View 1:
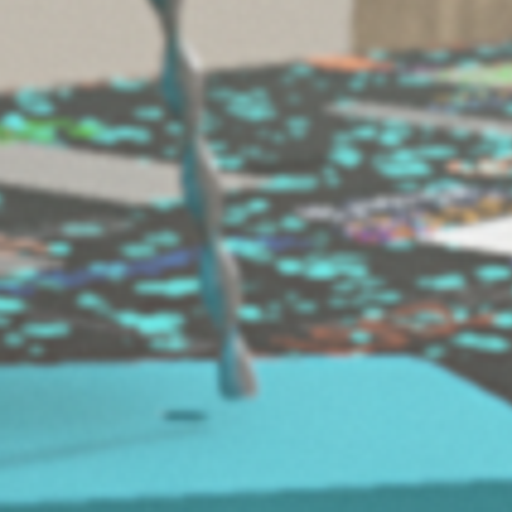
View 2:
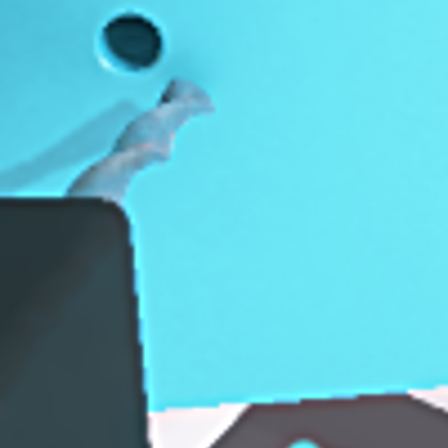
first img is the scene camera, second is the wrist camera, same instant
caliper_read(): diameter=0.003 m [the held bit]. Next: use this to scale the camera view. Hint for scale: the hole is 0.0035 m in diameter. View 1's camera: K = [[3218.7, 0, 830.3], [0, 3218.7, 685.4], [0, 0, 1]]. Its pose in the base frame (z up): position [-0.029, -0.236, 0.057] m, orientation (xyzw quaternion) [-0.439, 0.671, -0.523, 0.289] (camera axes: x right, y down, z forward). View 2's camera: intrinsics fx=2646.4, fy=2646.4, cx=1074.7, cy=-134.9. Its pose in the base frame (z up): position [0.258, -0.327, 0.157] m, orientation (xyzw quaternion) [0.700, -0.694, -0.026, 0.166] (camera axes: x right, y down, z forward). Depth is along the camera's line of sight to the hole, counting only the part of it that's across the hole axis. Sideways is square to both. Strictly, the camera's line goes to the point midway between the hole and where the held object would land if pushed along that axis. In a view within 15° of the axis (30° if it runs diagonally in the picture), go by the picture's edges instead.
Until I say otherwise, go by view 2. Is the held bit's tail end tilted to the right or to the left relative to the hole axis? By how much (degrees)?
10.7° left
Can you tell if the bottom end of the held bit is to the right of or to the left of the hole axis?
right
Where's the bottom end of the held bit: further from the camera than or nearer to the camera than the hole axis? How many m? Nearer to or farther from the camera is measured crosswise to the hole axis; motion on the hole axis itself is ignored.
0.0011 m further
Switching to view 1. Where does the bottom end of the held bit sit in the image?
(240, 397)
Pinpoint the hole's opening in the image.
(182, 415)
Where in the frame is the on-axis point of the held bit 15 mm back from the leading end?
(203, 201)
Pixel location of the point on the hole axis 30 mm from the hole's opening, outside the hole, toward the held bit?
(188, 11)
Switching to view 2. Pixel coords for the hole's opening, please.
(129, 44)
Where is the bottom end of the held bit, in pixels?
(193, 95)
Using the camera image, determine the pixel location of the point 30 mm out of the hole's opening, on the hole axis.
(39, 254)
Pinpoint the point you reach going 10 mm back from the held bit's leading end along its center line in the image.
(132, 159)
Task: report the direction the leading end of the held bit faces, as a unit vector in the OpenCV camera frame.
[0.01, -0.27, 0.96]
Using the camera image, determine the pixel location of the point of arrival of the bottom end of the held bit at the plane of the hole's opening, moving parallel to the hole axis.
(197, 84)
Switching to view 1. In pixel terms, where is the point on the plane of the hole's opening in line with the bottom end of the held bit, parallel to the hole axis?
(239, 421)
